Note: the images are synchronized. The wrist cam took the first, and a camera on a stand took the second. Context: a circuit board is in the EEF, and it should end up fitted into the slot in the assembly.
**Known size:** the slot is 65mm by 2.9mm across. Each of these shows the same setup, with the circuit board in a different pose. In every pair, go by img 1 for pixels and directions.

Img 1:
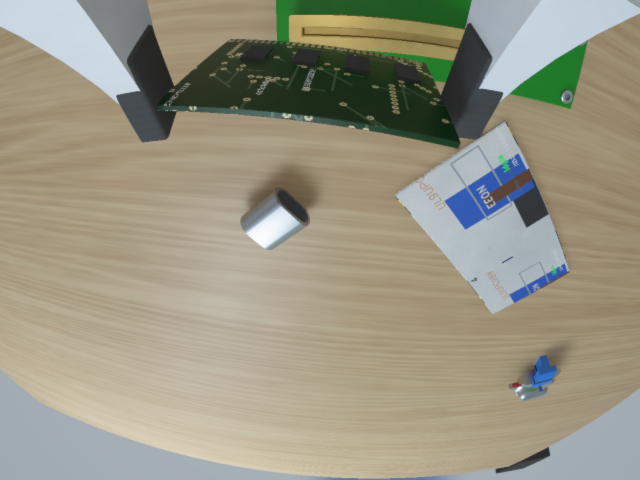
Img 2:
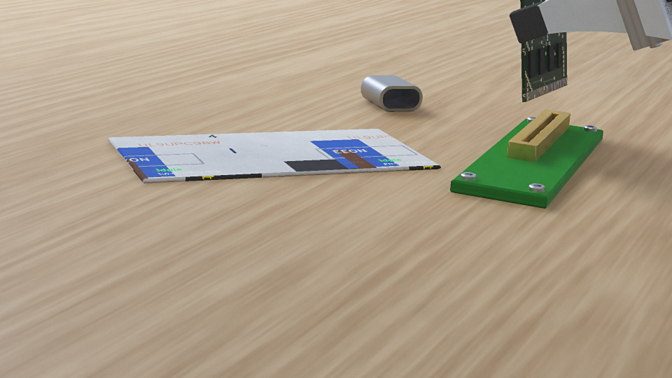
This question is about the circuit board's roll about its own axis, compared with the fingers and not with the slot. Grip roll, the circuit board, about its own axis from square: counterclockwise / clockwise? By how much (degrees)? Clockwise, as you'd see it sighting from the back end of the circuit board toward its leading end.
5° clockwise

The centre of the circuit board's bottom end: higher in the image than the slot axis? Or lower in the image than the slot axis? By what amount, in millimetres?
4.1 mm lower

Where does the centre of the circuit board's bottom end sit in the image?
(326, 47)

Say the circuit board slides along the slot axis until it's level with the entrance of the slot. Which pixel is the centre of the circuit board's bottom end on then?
(328, 43)

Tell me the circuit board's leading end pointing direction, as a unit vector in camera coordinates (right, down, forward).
[0.11, -0.75, 0.65]

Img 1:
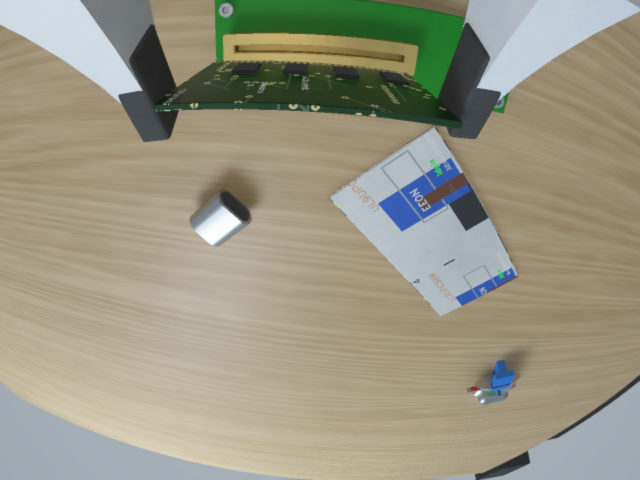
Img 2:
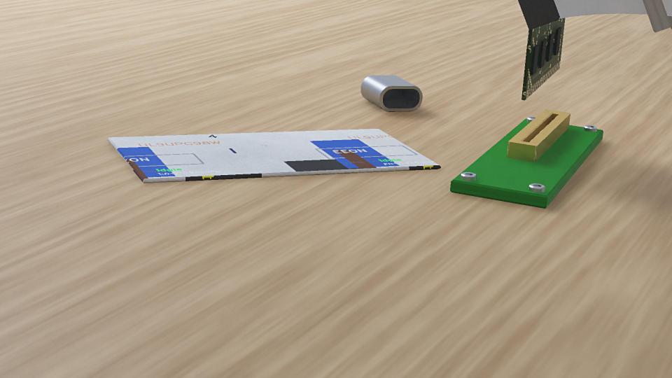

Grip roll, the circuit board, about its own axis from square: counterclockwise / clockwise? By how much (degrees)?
4° clockwise

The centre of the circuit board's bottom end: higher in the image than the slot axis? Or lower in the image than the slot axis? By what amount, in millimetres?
2.4 mm lower

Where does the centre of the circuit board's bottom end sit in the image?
(311, 64)

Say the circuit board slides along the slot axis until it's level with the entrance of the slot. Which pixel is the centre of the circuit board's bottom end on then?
(314, 56)

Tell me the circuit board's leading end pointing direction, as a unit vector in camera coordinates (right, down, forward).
[-0.01, -0.64, 0.77]
